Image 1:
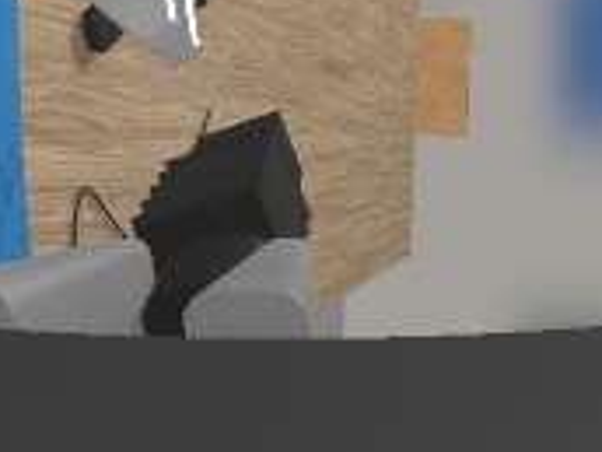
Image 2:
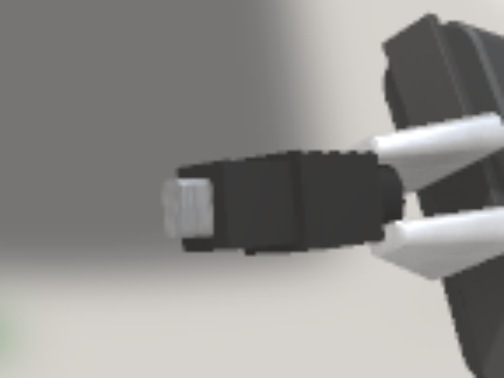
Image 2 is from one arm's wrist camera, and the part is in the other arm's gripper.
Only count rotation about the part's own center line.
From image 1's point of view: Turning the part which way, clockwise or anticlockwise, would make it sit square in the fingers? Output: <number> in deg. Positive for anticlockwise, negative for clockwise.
-17
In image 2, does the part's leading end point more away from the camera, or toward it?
Toward
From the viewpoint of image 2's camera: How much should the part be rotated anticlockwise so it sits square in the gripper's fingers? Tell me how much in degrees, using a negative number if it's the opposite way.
17
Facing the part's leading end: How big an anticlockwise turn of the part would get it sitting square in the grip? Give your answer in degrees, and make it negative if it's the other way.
17
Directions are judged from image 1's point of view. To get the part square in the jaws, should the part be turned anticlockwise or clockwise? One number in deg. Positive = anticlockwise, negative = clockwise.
-17
